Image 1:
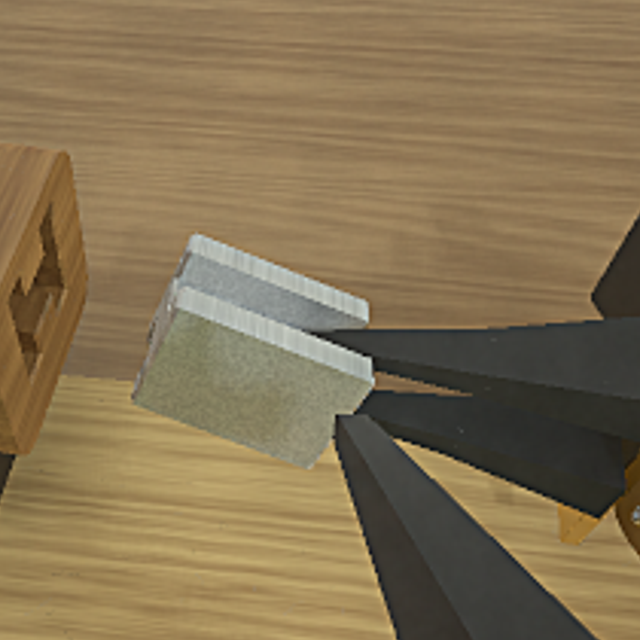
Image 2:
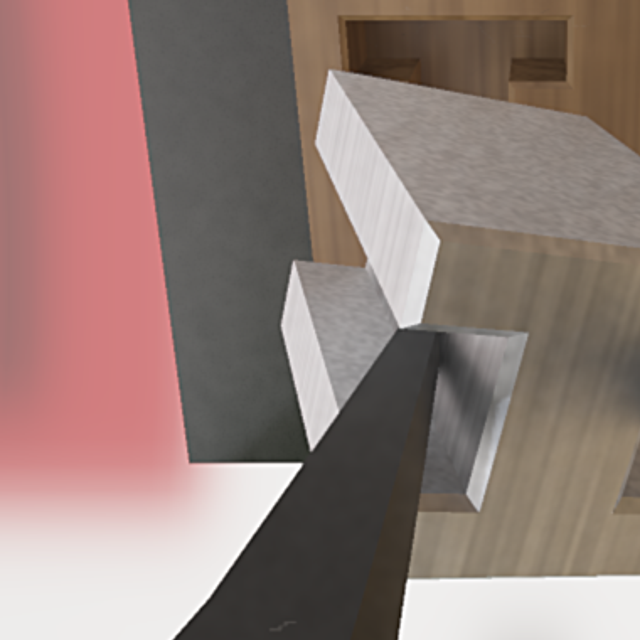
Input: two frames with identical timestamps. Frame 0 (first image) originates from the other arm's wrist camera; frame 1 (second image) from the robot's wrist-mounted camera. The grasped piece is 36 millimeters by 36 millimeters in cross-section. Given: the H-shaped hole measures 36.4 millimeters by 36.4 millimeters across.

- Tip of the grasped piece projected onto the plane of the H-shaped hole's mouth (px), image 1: (38, 297)
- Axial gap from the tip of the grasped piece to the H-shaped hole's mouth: 35 mm
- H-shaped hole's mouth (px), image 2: (459, 129)
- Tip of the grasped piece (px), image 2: (433, 217)

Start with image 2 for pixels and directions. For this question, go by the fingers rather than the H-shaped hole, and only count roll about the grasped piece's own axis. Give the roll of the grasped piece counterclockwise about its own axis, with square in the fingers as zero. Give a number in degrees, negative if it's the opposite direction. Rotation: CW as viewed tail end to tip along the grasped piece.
-15
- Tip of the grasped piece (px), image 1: (161, 316)
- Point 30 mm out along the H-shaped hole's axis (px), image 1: (143, 310)

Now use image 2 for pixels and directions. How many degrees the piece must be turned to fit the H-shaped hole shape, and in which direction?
15° counterclockwise
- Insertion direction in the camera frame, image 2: [0.00, -0.41, 0.91]

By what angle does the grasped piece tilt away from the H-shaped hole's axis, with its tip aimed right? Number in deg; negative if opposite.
-19

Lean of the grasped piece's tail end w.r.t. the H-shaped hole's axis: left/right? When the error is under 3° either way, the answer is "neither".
Right
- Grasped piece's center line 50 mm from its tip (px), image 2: (554, 401)
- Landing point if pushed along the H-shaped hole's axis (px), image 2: (453, 141)
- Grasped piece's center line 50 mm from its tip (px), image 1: (325, 380)

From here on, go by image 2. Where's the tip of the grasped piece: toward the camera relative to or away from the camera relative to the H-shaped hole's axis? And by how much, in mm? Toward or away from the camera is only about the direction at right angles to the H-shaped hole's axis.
Away, 2 mm
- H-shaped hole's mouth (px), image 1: (41, 294)
